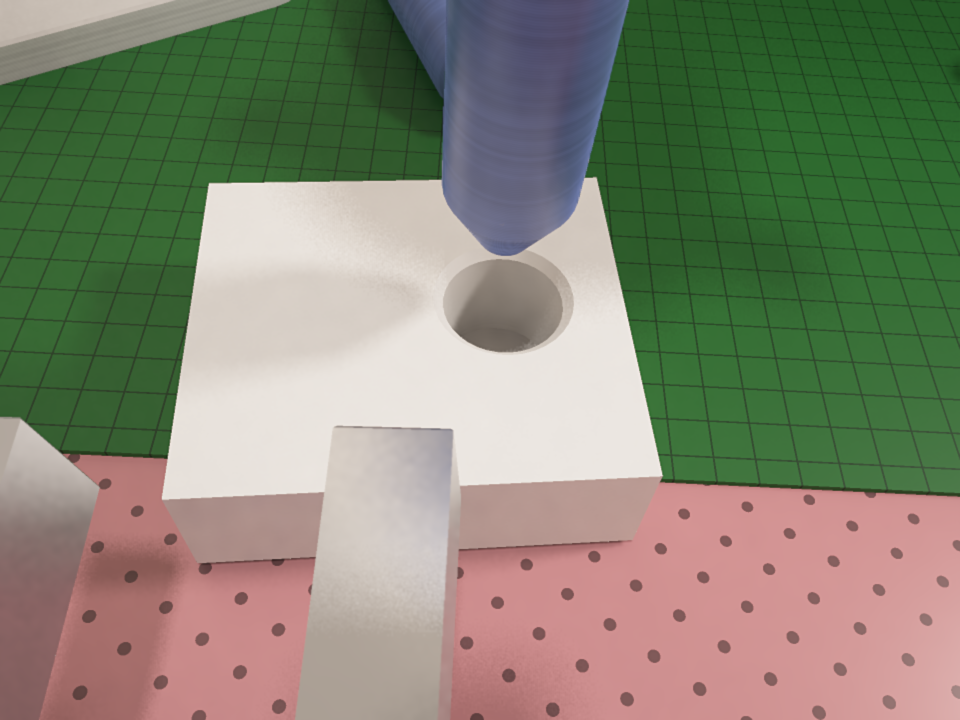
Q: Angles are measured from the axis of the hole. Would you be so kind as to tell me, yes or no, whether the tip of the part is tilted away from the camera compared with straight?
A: Yes
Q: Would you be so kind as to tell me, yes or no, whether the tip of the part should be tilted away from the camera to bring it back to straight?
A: No
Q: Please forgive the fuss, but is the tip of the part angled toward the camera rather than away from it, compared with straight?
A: No
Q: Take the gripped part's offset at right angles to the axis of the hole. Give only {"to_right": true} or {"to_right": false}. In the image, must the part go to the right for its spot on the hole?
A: {"to_right": true}
